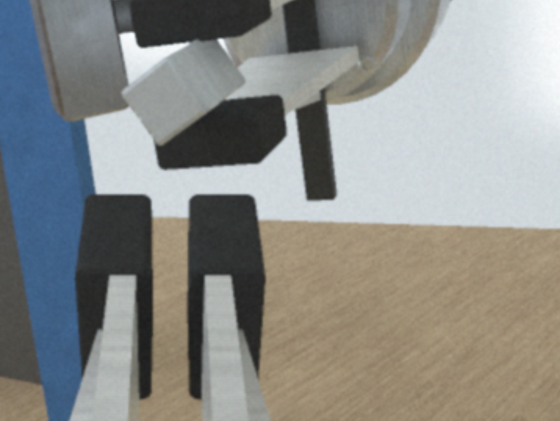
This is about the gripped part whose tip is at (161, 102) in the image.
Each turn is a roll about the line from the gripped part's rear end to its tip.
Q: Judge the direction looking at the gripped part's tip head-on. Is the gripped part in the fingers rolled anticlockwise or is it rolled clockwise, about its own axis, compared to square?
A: anticlockwise
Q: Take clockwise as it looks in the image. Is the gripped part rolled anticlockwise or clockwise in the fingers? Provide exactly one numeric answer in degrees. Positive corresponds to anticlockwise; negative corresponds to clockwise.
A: 28.4
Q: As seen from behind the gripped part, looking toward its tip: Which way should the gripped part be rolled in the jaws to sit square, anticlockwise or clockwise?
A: anticlockwise
